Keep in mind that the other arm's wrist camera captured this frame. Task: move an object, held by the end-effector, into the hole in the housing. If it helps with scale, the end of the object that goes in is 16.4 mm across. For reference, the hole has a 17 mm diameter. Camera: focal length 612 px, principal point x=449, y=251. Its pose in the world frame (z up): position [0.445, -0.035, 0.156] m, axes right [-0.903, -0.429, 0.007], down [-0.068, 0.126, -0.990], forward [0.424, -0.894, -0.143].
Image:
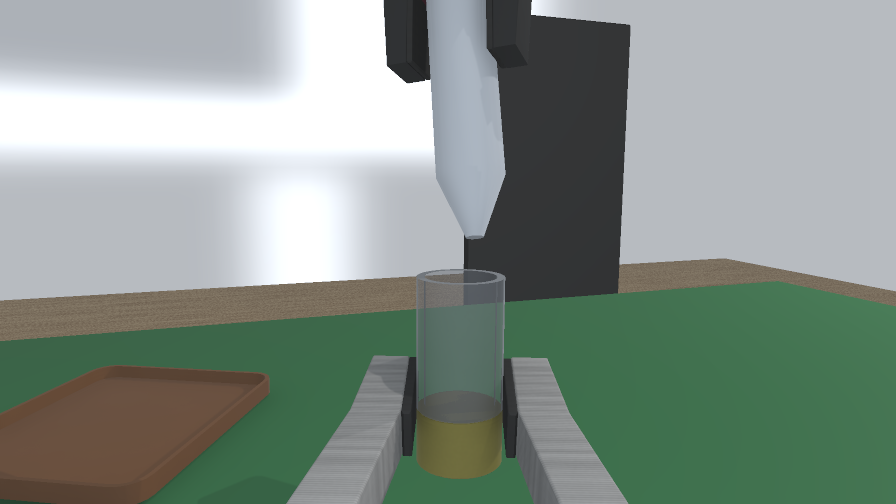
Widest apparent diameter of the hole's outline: 73 px
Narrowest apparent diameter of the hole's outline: 13 px
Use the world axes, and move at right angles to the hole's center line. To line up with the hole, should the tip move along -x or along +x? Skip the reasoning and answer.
+x
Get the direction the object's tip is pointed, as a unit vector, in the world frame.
[-0.20, 0.27, -0.94]
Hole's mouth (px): x=460, y=276
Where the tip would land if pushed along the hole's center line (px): x=474, y=275
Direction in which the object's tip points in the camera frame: [0.06, 0.98, -0.19]
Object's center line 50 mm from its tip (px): x=461, y=39
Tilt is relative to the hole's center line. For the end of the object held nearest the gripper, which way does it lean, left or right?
left
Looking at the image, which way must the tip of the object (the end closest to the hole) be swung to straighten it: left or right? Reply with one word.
left
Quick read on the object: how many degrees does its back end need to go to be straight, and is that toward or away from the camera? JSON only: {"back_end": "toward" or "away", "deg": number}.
{"back_end": "toward", "deg": 18.8}
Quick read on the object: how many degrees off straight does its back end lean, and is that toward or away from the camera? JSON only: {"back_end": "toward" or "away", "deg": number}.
{"back_end": "away", "deg": 18.8}
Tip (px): x=474, y=237
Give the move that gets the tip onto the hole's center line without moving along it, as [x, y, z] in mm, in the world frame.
[2.5, 2.1, 0.0]
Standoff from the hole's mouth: 9.0 mm
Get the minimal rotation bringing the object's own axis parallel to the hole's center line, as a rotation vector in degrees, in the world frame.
[-15, -12, 0]
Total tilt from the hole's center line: 19.3°
